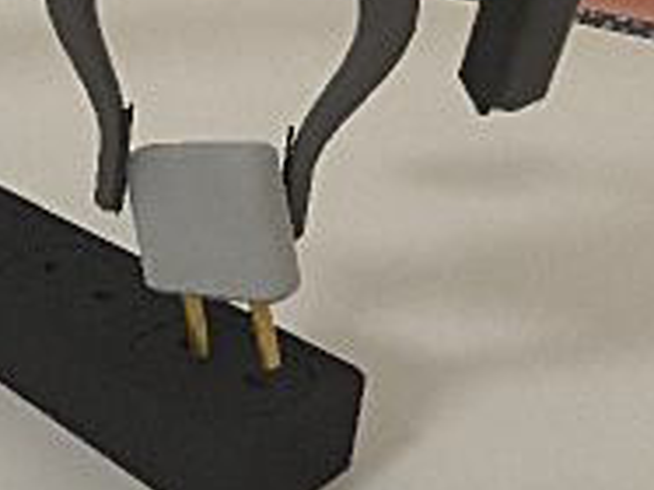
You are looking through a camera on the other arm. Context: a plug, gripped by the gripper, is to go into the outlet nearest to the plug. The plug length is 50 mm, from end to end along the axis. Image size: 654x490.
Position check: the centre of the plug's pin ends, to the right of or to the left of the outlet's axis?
Right
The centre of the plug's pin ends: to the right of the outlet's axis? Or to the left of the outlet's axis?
Right
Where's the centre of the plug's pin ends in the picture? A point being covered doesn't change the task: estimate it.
x=235, y=360
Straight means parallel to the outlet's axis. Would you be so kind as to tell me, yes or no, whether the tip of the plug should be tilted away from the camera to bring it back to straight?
Yes
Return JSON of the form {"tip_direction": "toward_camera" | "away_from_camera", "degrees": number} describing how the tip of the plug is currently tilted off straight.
{"tip_direction": "toward_camera", "degrees": 7}
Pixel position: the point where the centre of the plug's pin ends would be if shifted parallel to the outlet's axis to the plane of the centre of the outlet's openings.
x=233, y=374
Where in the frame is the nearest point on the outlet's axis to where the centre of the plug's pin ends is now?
x=223, y=348
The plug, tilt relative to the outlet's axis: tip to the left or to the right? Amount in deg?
Right, 17 degrees
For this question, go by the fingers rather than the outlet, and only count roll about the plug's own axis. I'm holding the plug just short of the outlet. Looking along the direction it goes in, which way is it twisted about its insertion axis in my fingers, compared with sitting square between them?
Clockwise
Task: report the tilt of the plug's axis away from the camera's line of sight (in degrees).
67 degrees
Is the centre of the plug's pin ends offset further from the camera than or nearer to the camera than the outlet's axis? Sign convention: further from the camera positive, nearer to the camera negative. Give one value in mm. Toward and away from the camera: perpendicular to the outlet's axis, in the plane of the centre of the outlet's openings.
-4
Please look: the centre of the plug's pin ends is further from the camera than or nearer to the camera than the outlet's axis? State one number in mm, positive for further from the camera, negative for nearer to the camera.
-4
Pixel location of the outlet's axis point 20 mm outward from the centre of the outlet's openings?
x=232, y=284
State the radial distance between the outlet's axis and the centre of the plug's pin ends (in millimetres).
5 mm
